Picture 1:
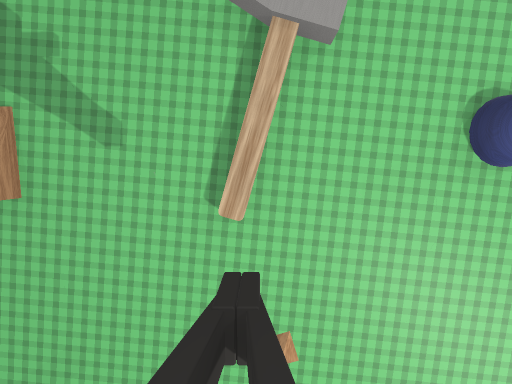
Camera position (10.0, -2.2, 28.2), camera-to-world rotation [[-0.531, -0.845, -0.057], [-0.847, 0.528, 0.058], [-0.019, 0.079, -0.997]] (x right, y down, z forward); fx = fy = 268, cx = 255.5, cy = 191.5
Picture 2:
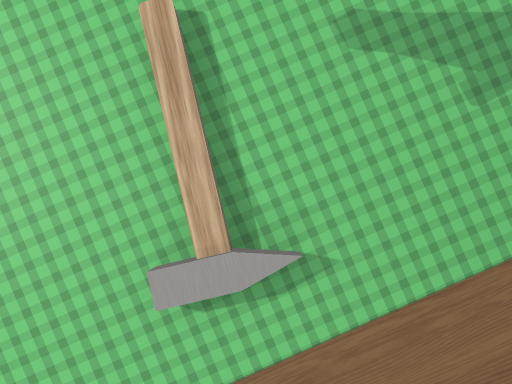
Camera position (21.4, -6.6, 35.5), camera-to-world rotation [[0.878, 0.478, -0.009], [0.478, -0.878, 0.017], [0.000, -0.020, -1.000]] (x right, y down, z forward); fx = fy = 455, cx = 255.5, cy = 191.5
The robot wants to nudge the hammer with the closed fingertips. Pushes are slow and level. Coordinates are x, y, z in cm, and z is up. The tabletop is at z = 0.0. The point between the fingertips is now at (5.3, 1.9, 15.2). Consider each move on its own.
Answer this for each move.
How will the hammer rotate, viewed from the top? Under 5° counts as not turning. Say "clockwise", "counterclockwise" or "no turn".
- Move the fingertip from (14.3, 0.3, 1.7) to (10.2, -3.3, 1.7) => counterclockwise
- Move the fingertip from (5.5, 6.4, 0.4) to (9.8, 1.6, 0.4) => no turn
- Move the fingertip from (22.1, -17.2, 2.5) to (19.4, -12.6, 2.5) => clockwise
